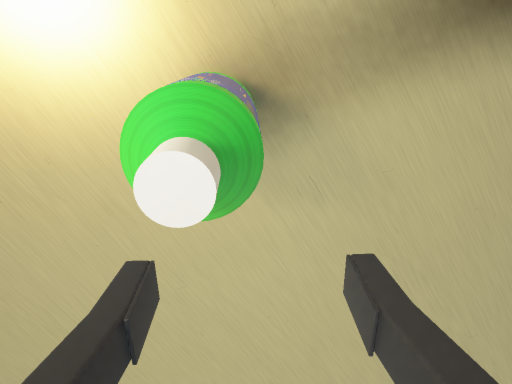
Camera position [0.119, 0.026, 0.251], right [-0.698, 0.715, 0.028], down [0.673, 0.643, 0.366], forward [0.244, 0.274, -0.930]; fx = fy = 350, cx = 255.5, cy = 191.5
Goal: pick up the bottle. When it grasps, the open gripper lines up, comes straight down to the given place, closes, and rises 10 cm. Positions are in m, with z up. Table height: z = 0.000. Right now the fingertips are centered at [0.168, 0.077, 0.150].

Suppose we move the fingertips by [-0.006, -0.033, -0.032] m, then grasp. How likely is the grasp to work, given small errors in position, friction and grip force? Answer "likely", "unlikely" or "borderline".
likely

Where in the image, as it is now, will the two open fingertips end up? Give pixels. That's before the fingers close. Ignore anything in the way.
[117, 174] and [279, 170]
